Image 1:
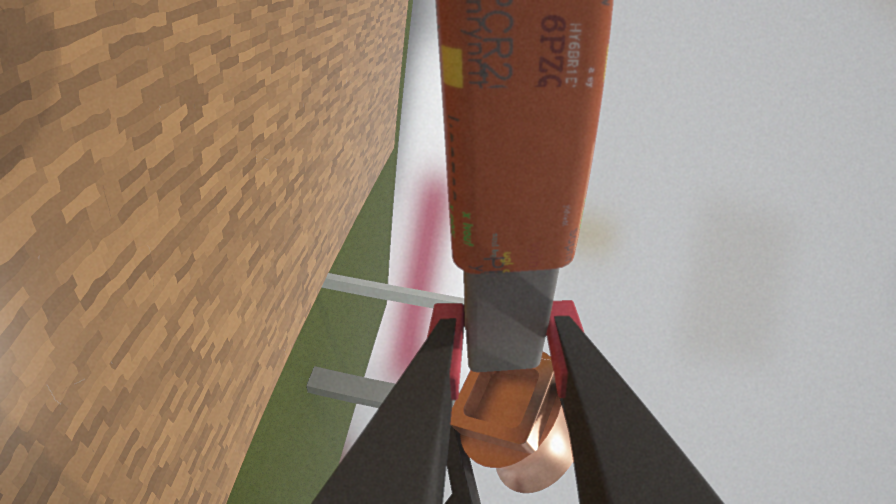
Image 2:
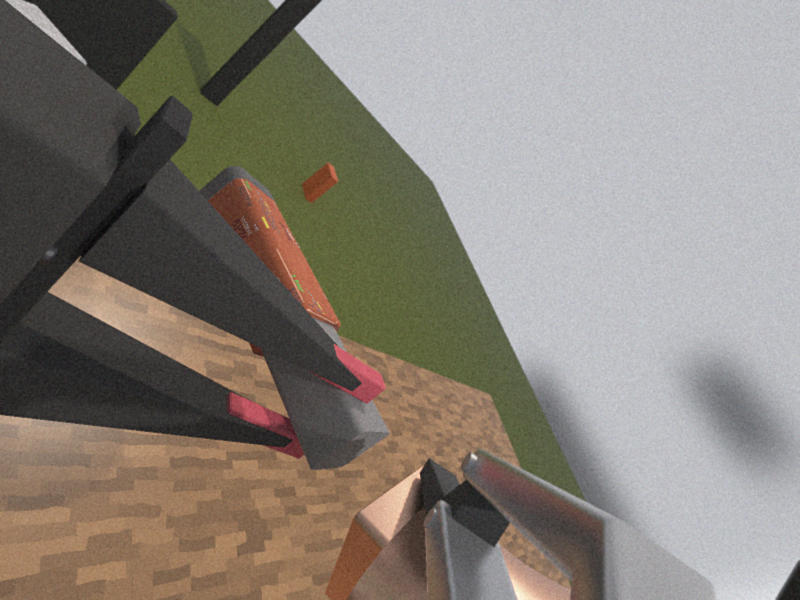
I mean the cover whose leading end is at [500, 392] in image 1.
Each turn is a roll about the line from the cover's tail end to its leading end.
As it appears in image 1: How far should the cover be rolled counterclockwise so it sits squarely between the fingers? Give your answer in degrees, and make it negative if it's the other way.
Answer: 29
